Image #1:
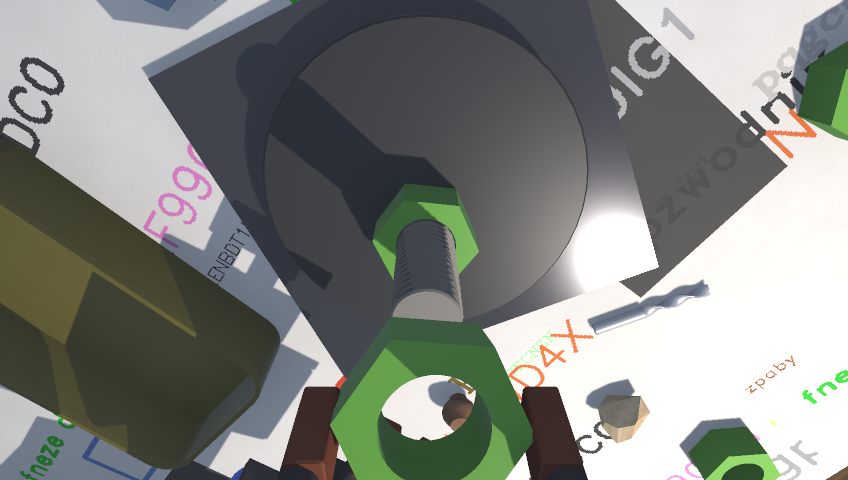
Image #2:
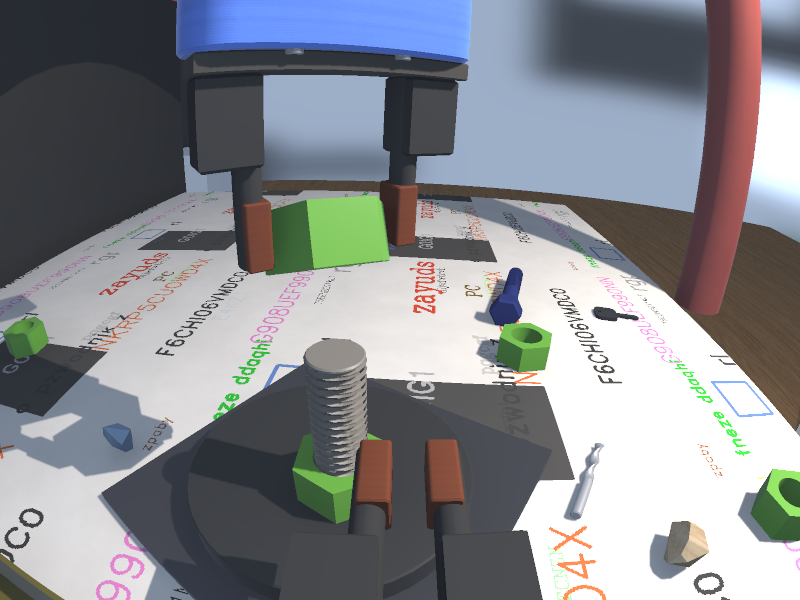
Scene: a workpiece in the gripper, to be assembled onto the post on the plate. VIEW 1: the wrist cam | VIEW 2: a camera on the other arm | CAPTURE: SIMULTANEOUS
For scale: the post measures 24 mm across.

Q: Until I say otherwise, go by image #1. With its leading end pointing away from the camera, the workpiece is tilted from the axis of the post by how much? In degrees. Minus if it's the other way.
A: +21
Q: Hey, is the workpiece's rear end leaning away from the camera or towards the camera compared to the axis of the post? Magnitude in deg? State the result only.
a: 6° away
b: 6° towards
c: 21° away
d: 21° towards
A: d
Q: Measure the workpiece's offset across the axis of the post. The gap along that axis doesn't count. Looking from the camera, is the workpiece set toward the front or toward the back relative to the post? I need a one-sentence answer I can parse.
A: It is set toward the front.
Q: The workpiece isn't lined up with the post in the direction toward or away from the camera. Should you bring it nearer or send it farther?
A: Farther
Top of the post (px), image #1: [426, 320]
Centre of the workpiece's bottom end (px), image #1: [427, 393]
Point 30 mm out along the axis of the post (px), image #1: [427, 388]
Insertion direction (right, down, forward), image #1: [0.00, -0.44, 0.90]
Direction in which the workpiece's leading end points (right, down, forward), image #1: [-0.07, -0.08, 0.99]
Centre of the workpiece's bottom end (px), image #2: [330, 267]
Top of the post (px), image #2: [334, 353]
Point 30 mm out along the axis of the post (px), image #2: [331, 277]
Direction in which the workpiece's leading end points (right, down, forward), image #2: [0.11, 0.99, 0.11]
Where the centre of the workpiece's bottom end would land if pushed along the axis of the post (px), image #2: [333, 352]
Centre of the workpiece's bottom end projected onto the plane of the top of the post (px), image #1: [426, 318]
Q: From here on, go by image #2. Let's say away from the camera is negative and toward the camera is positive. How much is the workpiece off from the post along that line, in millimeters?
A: -1 mm
